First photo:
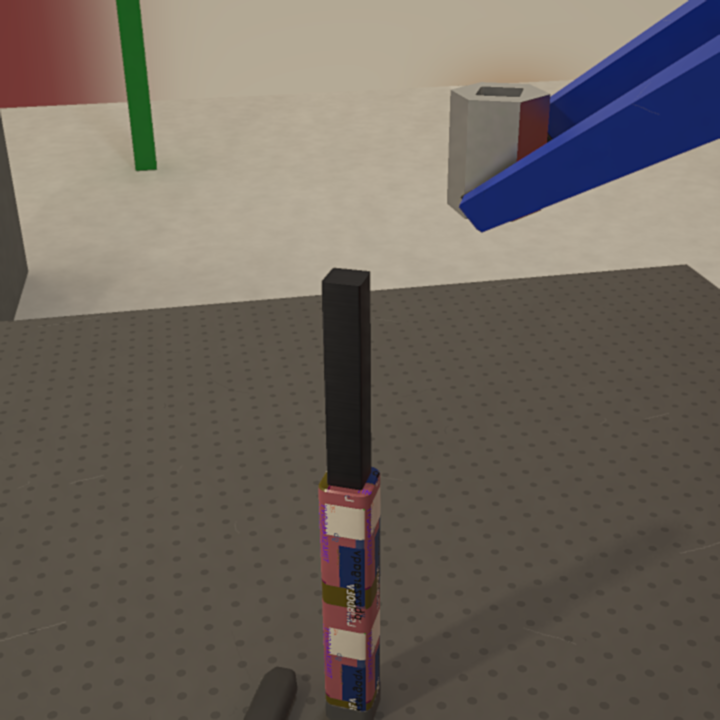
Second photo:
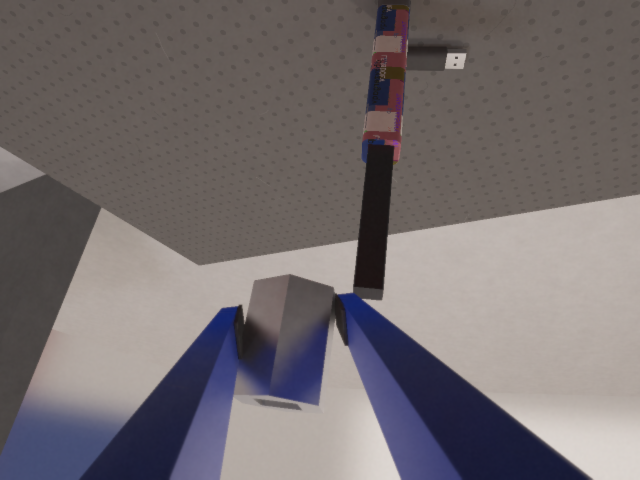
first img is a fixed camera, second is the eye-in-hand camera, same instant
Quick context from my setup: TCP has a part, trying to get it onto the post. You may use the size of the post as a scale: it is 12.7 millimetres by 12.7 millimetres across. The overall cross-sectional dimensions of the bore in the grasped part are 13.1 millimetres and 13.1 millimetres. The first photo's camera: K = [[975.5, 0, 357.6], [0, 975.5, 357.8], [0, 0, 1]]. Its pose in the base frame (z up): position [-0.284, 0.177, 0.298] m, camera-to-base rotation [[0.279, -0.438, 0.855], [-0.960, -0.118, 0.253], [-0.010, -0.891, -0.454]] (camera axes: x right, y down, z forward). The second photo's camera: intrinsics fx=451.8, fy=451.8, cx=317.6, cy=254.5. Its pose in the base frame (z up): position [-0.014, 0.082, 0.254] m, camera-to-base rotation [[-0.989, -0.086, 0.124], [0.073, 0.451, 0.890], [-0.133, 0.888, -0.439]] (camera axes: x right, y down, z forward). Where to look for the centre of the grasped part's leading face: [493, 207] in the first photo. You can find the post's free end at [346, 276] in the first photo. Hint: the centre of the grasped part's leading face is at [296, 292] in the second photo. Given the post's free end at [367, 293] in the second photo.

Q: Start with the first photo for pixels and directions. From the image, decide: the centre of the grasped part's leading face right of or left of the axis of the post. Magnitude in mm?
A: Right, 45.6 mm

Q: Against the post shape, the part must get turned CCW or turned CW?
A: CW

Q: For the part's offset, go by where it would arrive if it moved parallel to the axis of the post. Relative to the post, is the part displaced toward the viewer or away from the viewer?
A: Away from the viewer

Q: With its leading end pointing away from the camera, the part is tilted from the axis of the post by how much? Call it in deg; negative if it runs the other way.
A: 0
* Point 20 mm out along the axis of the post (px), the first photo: [345, 215]
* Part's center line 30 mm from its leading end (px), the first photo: [498, 111]
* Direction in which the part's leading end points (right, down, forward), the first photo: [0.01, 0.89, 0.45]
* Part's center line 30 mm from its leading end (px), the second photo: [281, 384]
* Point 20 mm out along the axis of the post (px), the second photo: [363, 339]
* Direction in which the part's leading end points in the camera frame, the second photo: [0.13, -0.89, 0.44]
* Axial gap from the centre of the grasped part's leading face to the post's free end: 18.6 mm
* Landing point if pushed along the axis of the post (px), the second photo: [305, 242]
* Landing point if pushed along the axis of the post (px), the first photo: [490, 263]
